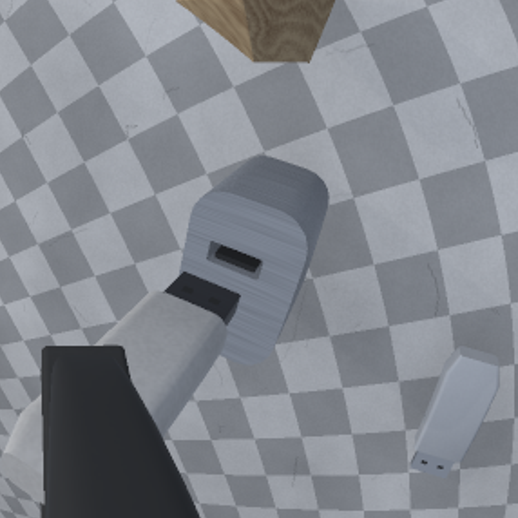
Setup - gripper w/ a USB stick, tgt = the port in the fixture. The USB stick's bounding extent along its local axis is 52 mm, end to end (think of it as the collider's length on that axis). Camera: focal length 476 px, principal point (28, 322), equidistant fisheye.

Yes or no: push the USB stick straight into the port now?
Yes. It's lined up and straight, so guide it straight in.
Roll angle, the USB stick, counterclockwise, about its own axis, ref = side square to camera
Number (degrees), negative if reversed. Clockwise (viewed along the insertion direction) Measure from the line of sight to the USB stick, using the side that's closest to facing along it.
20.6
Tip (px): (209, 291)
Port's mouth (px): (234, 260)
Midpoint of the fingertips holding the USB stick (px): (77, 400)
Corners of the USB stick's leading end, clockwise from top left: (183, 270), (241, 294), (235, 313), (179, 290)
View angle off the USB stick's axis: 34.1 degrees
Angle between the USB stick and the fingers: 39.2 degrees
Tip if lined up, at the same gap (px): (209, 291)
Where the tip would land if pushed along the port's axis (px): (234, 260)
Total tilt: 0.1 degrees
